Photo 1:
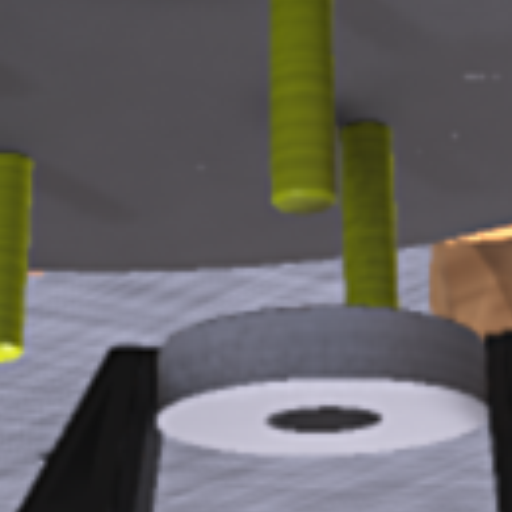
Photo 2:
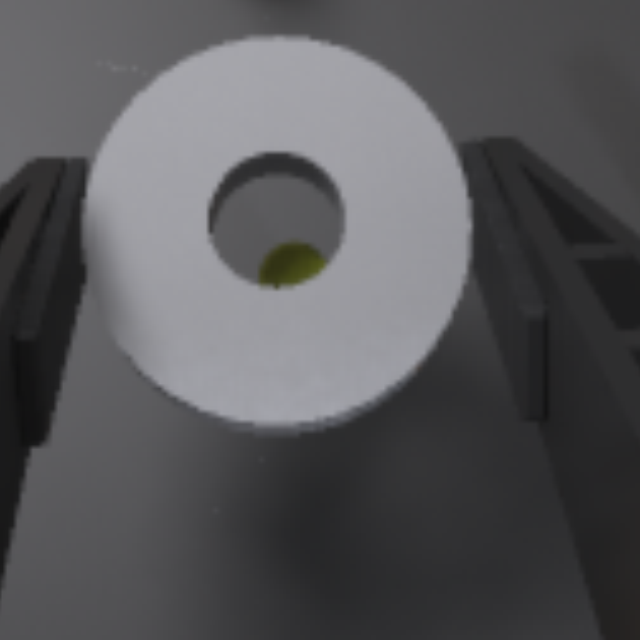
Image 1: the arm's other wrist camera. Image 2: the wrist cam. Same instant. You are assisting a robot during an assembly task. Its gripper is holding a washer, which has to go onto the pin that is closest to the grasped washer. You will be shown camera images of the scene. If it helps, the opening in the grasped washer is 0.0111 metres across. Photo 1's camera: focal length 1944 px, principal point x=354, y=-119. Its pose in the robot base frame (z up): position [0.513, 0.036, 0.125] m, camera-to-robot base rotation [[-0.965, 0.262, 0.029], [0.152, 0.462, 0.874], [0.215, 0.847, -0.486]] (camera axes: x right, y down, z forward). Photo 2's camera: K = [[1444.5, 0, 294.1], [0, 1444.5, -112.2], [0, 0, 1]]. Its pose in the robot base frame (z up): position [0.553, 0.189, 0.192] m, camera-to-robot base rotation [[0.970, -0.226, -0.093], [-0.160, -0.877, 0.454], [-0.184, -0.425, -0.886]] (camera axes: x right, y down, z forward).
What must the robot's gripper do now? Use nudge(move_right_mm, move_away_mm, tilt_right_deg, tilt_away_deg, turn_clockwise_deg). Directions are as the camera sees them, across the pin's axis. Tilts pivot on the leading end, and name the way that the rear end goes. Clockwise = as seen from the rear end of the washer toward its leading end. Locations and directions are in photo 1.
nudge(-1.4, 0.1, 0, 0, 0)
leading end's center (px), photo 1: x=322, y=350
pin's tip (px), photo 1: x=304, y=205
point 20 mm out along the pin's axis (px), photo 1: x=308, y=408
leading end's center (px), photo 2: x=277, y=238
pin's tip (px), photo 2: x=294, y=275
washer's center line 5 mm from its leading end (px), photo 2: x=276, y=223
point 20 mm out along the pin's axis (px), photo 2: x=294, y=221
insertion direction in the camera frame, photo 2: [0.00, 0.46, 0.89]
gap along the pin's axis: 14.5 mm
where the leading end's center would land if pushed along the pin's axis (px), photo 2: x=278, y=276
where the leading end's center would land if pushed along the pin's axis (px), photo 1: x=318, y=204
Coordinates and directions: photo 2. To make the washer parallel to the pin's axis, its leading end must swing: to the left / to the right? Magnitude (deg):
0°
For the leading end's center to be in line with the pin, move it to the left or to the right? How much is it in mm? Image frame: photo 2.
right, 1.4 mm
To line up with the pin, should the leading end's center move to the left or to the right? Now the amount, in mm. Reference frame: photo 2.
right, 1.4 mm
